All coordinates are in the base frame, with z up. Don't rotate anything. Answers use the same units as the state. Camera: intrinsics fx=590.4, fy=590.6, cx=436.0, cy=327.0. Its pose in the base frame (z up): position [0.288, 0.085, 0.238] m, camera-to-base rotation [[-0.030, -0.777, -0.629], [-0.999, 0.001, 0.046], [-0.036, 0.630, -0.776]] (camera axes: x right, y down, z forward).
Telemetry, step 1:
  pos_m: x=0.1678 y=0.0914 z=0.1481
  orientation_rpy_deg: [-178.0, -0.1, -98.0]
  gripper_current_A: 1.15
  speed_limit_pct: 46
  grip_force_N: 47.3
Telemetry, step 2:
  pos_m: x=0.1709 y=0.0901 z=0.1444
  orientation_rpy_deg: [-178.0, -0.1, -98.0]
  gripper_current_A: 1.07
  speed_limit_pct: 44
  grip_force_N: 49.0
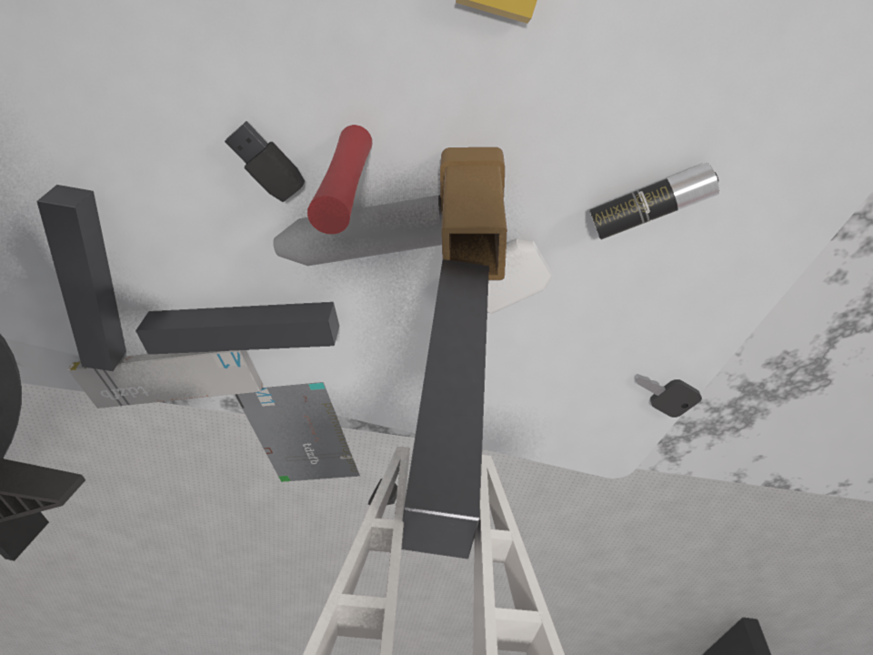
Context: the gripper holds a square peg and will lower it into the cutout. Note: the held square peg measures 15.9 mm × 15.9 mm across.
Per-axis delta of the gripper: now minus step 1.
x=0.0031 y=-0.0013 z=-0.0037
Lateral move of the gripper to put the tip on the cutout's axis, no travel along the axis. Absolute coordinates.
x=0.1779 y=0.0861 z=0.1444
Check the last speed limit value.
44%
